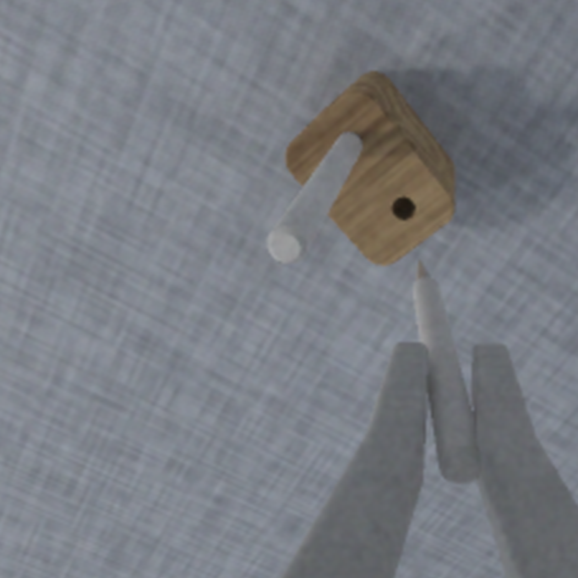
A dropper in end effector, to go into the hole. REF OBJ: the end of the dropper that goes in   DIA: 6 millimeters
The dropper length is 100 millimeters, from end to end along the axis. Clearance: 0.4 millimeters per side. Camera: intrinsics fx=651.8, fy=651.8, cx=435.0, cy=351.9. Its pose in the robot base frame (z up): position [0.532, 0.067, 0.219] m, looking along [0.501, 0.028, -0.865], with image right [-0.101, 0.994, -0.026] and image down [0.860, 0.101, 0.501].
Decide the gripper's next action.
Tilt the dropper's back end 5° left and 6° farther from the camera, pivoting on its tip. Shift the dropper 7 mm left and 12 mm closer to the camera. Then guide it straight in.
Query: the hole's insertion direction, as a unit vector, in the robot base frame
[0.00, 0.00, -1.00]
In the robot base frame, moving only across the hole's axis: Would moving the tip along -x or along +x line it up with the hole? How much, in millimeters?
-x, 12 mm
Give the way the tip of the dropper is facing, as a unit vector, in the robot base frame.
[0.09, -0.10, -0.99]
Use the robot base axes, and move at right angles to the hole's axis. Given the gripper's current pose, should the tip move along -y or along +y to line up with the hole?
-y
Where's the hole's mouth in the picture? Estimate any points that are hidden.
(403, 208)
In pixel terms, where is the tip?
(420, 261)
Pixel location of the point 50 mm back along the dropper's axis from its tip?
(434, 331)
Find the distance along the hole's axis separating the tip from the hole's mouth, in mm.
8 mm
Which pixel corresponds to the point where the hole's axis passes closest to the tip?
(401, 217)
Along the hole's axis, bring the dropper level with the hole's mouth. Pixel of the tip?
(421, 250)
